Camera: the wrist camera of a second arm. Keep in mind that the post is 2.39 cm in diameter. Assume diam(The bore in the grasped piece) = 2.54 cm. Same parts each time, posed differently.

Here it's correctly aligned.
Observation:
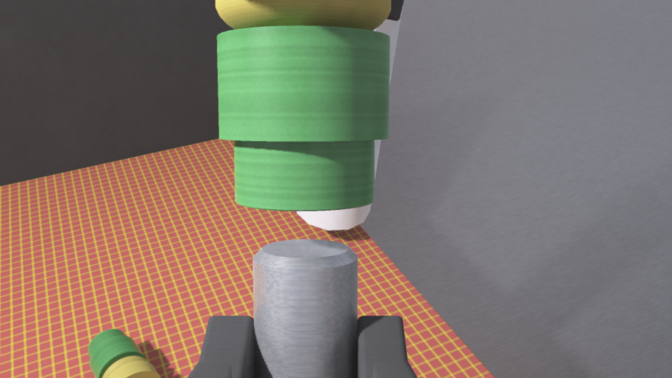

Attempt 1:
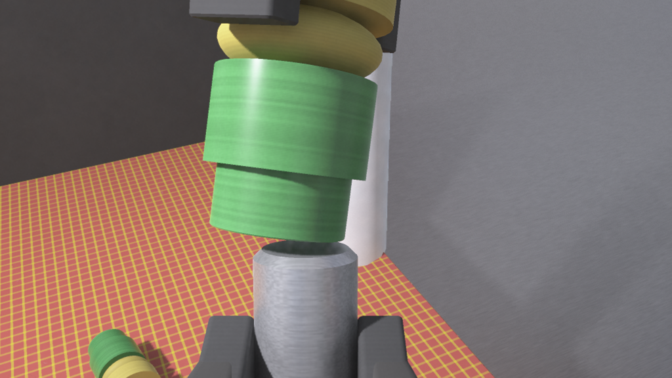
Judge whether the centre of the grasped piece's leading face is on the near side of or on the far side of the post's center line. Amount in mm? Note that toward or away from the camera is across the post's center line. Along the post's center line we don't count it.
Far side, 3.1 mm
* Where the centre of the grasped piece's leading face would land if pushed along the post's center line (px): (277, 245)

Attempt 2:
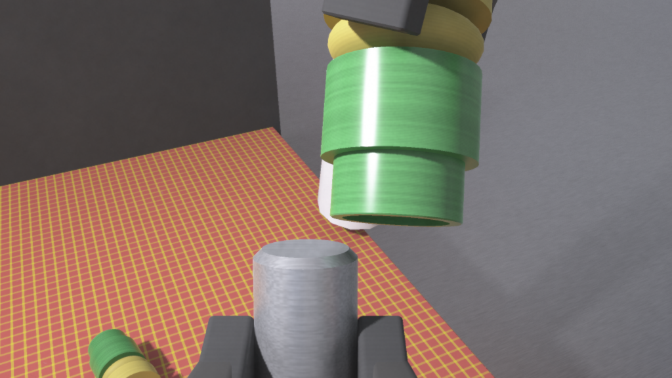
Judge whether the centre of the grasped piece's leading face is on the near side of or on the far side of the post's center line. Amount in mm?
Far side, 6.5 mm
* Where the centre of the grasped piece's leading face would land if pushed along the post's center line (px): (395, 242)

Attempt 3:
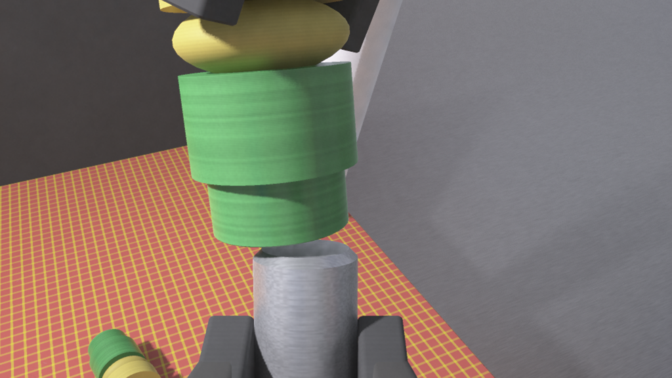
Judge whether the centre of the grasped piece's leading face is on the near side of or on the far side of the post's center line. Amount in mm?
Far side, 3.6 mm
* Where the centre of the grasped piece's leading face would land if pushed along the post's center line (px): (281, 245)

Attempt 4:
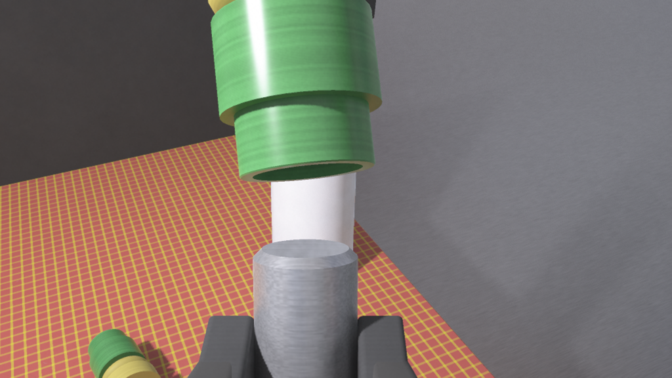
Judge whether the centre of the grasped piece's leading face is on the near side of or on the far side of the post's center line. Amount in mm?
Far side, 2.9 mm
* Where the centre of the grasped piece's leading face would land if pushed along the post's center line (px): (308, 245)

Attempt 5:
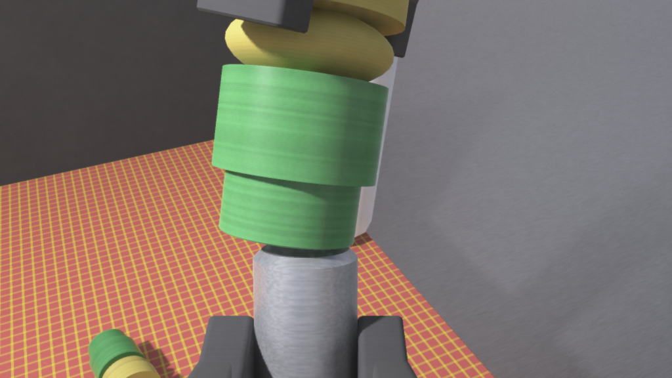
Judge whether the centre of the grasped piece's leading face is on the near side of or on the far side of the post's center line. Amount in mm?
Far side, 2.7 mm
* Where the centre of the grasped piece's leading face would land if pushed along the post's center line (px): (287, 245)

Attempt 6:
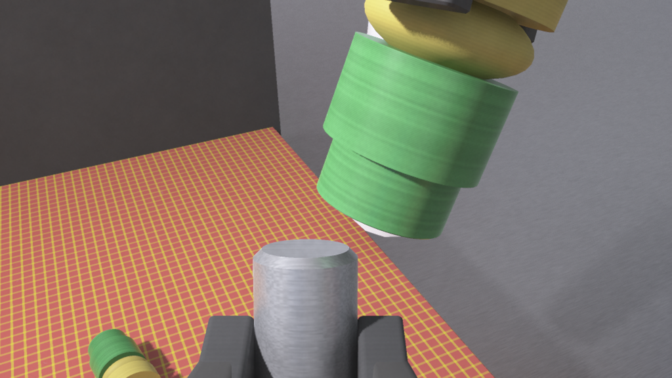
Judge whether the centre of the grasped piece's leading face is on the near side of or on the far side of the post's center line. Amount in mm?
Far side, 5.5 mm
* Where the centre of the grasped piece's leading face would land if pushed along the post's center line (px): (378, 243)

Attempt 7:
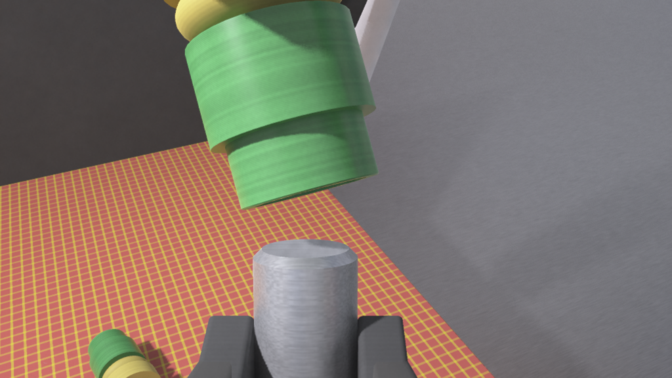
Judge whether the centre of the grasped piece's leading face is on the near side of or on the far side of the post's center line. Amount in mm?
Near side, 2.9 mm
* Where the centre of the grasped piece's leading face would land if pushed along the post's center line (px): (311, 250)
